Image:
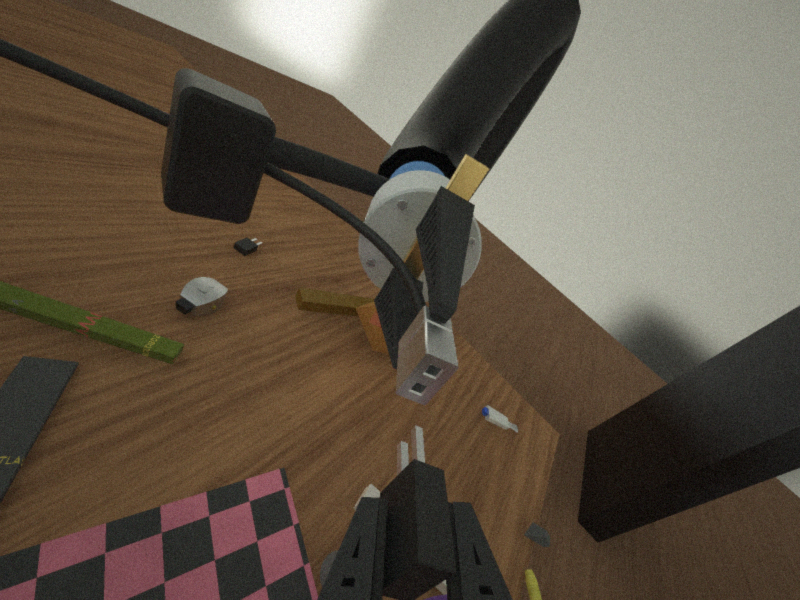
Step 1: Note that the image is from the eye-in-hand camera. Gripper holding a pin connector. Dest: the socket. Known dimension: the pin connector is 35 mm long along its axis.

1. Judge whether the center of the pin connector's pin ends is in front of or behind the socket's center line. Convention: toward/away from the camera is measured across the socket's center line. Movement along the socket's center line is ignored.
Behind

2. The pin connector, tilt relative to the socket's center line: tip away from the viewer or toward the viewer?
Away

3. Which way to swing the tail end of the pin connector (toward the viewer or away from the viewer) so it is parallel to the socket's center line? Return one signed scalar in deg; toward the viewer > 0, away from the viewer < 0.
-3

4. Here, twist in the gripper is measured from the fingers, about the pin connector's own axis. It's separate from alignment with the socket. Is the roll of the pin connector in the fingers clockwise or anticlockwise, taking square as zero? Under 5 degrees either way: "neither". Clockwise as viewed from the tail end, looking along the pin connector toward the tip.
Clockwise

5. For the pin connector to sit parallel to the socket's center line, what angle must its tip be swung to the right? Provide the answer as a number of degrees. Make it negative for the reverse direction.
2

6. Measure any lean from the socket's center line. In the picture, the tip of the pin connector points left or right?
left
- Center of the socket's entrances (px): [425, 380]
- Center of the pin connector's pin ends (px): [409, 436]
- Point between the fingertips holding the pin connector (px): [415, 505]
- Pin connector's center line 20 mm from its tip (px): [411, 507]
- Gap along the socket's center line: 6 mm
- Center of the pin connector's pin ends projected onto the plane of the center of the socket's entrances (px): [409, 420]
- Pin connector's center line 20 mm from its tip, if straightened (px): [408, 510]
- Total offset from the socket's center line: 18 mm
